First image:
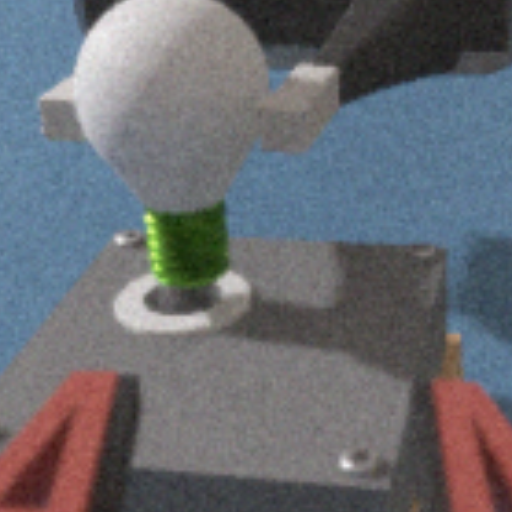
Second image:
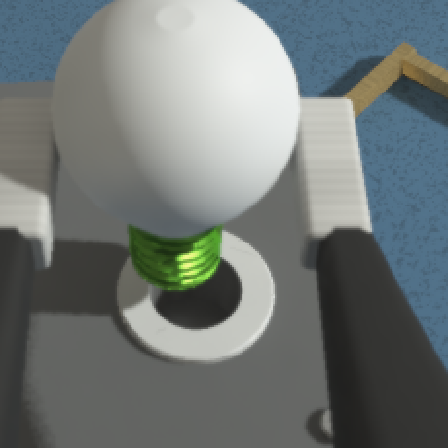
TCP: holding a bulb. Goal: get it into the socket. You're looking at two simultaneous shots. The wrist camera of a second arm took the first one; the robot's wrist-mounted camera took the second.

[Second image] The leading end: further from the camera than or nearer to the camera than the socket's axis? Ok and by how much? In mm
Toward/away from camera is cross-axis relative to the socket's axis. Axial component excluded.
further, 3 mm
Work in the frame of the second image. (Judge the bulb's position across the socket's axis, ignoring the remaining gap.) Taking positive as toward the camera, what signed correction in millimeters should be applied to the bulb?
+3 mm
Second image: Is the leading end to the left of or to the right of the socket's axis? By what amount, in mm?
left, 4 mm
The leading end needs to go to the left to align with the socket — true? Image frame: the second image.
no
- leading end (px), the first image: (191, 270)
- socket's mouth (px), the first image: (183, 296)
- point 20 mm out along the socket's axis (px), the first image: (173, 210)
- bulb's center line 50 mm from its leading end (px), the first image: (166, 34)
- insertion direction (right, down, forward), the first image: [0.06, 0.90, 0.44]
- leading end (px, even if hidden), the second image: (175, 253)
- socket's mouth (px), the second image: (195, 288)
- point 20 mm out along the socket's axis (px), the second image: (197, 225)
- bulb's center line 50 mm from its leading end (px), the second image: (175, 57)
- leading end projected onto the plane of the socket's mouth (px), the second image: (175, 276)
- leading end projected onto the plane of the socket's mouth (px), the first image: (195, 303)
